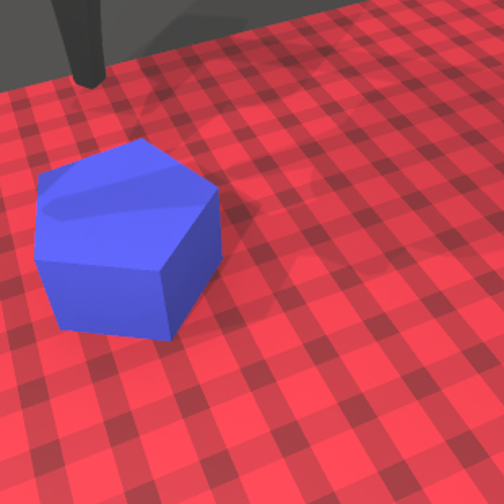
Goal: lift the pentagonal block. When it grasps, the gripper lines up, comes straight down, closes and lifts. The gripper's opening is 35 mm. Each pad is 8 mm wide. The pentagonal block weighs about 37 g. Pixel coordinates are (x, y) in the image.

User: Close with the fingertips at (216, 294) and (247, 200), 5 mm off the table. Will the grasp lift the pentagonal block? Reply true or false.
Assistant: false
